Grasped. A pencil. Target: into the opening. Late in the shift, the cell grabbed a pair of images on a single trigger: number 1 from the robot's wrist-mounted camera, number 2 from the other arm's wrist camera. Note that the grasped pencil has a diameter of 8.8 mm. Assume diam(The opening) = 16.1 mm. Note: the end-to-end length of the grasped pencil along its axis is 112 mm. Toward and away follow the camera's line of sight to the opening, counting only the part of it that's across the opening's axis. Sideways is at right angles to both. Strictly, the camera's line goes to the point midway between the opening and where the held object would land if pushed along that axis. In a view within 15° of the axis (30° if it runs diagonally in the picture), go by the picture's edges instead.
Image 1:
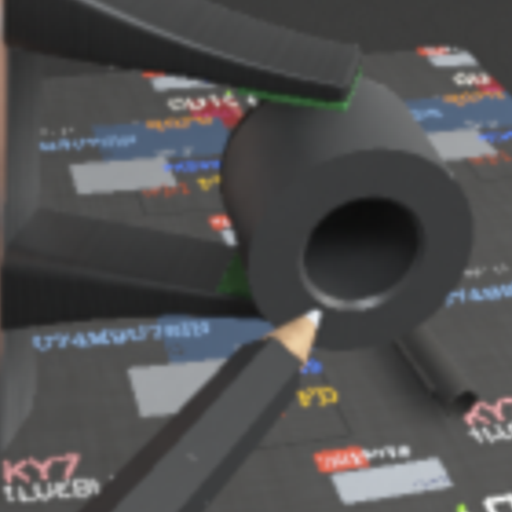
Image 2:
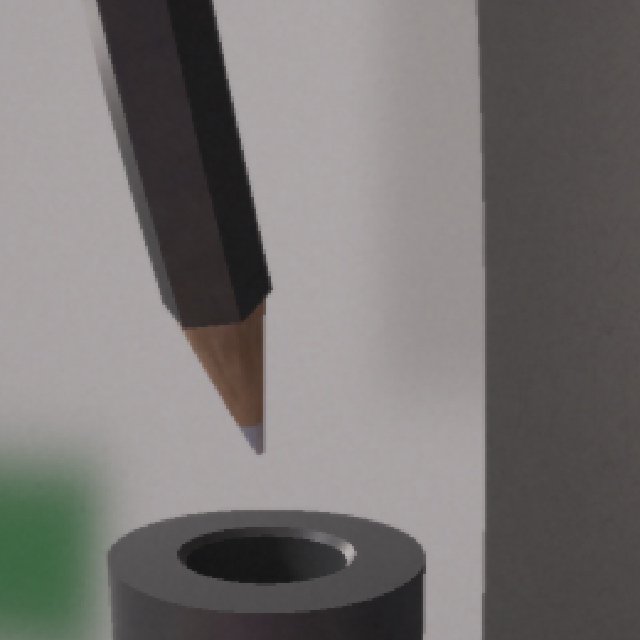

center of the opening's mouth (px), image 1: (362, 254)
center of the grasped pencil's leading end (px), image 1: (316, 313)
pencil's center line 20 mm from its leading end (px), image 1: (259, 381)
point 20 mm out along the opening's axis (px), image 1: (402, 339)
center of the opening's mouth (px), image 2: (266, 552)
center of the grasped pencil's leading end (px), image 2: (259, 451)
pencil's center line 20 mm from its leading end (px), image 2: (208, 261)
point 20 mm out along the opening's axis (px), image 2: (263, 358)
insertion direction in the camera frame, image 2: [0.00, 1.00, -0.10]
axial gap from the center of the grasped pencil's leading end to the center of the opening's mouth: 12.8 mm
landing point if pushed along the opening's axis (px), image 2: (262, 585)
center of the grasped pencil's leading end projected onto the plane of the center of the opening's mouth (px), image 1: (295, 260)
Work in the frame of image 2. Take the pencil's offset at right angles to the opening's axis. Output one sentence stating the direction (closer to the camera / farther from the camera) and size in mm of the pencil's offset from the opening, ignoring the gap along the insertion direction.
The pencil is 9.3 mm closer to the camera.
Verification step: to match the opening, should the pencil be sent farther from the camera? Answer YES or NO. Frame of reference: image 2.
YES
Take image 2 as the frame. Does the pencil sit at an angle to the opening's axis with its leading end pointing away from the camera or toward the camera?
away
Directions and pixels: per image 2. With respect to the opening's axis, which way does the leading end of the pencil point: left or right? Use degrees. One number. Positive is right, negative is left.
11
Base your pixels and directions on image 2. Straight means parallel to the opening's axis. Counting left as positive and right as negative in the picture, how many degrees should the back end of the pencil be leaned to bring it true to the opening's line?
-11°
